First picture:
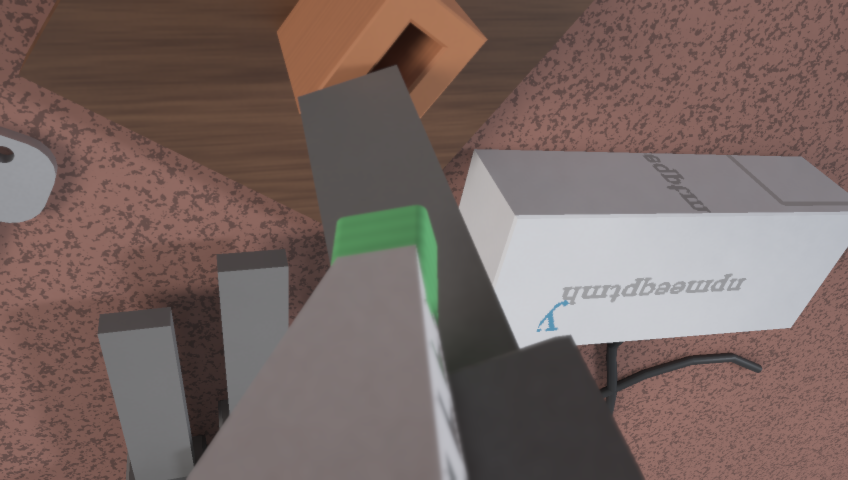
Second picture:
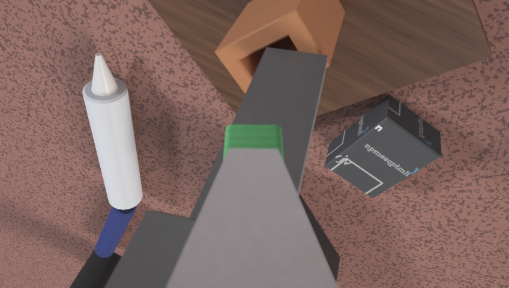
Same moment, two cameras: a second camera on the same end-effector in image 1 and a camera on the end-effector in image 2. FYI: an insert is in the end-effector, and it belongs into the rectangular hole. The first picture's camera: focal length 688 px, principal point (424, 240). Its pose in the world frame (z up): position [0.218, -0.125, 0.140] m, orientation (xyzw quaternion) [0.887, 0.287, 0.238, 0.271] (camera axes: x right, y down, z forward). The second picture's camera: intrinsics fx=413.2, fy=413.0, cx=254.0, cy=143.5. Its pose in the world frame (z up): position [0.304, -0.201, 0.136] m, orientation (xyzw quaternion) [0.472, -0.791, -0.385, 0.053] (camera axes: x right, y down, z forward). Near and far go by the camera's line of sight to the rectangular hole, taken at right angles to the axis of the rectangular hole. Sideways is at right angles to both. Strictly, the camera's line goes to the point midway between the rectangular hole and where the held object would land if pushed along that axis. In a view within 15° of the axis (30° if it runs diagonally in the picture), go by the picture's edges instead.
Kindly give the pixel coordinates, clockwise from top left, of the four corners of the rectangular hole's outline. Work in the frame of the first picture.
(411, 23), (443, 48), (378, 126), (345, 105)

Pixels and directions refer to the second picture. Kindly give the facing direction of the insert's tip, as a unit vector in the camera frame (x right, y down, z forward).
[0.24, -0.65, 0.72]

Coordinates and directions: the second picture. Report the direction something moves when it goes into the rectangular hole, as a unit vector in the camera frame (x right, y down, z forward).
[0.28, -0.66, 0.70]

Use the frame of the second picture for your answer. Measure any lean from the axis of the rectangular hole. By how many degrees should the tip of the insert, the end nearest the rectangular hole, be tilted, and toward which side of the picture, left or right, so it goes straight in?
2° to the right

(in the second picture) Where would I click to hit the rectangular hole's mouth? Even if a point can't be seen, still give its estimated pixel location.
(269, 59)

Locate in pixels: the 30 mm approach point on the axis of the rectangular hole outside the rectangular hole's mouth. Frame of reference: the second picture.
(234, 130)

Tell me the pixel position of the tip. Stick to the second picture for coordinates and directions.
(295, 62)

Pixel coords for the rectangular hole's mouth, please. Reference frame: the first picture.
(394, 77)

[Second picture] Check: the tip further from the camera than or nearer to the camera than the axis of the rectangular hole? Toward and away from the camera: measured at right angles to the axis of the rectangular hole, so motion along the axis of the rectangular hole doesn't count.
nearer

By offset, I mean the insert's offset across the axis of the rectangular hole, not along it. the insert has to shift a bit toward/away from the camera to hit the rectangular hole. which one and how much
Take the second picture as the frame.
away, 3.0 mm

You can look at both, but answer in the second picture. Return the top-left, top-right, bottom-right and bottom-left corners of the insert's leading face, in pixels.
(266, 47), (327, 55), (324, 77), (265, 68)

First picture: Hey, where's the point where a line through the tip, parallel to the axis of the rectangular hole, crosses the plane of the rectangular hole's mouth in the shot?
(352, 96)

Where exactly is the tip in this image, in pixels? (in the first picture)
(353, 98)

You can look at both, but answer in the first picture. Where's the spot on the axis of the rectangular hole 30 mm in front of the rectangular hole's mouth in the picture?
(450, 183)

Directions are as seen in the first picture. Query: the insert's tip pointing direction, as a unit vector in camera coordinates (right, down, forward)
[-0.23, -0.65, 0.72]

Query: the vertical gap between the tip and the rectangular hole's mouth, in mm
0.6

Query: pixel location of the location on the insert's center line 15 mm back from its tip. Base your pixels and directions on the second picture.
(285, 94)

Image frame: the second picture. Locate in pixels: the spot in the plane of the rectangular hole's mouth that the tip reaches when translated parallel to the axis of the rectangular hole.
(296, 61)

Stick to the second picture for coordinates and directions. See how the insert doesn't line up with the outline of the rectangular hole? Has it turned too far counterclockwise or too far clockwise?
clockwise

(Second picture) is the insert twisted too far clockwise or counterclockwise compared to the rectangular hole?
clockwise

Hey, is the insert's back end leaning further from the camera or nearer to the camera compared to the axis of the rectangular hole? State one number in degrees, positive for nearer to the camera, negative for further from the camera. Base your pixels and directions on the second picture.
2

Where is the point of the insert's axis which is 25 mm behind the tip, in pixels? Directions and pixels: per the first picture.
(383, 194)

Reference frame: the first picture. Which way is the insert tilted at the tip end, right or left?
Right

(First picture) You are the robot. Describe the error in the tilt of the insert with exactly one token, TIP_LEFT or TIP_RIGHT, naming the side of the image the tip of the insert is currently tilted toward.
TIP_RIGHT
